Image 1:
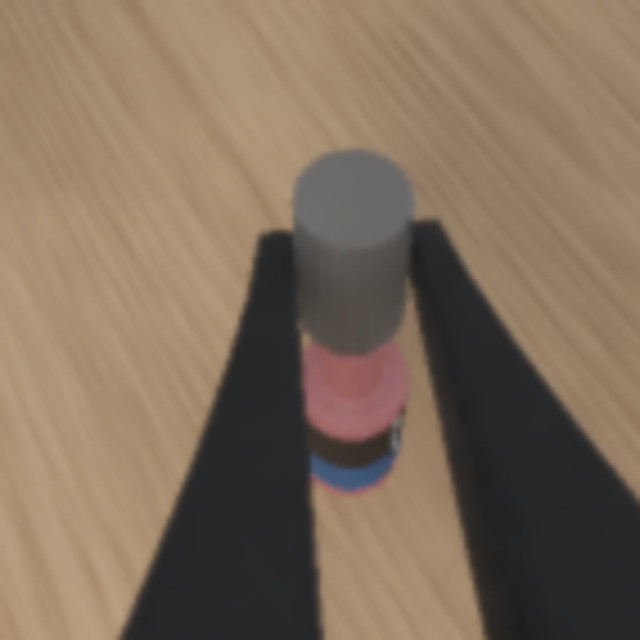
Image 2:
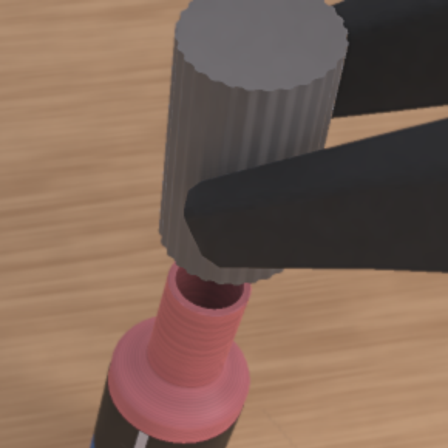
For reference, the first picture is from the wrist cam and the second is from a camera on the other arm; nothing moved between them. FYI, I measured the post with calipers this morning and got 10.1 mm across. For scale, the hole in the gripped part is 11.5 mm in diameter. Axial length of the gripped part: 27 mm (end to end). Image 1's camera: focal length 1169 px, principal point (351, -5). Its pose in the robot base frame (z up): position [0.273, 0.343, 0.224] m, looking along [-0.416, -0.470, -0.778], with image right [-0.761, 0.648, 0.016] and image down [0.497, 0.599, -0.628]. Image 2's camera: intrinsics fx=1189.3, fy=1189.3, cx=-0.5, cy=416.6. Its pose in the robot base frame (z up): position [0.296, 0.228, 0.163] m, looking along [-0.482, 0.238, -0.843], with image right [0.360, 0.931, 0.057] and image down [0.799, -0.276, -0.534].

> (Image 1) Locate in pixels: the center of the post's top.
(354, 330)

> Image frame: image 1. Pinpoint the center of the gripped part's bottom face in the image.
(351, 305)

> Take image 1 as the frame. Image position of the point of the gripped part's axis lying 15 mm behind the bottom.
(352, 247)

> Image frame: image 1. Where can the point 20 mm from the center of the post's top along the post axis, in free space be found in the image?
(356, 272)

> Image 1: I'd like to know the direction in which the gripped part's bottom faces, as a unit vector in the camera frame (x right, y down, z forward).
[-0.01, 0.71, 0.70]

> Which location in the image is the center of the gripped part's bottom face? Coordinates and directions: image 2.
(230, 230)

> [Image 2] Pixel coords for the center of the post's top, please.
(209, 281)

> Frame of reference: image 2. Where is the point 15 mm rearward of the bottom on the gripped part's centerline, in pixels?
(246, 128)

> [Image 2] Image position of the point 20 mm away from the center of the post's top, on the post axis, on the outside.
(249, 162)

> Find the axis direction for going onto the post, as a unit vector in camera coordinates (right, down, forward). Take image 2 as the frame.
[-0.06, 0.53, 0.84]

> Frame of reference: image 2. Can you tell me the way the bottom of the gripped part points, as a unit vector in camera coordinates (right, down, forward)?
[0.05, 0.56, 0.83]

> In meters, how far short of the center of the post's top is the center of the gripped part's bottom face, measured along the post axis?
0.010 m

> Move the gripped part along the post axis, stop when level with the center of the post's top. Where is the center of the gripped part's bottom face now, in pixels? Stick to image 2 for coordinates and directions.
(212, 286)

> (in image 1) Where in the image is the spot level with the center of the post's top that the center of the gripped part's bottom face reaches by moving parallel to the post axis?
(350, 333)

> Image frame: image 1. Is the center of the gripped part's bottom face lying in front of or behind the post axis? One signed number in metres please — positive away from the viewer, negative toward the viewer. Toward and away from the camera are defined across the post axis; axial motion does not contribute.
0.000

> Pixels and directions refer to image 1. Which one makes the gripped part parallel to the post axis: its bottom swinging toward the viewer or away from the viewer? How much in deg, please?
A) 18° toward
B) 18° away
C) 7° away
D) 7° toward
C

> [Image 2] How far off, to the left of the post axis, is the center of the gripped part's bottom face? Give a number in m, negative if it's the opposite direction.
0.000

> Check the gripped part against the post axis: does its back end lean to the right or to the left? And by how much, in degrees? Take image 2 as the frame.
7° left

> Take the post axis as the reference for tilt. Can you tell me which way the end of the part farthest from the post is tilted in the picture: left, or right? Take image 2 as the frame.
Left
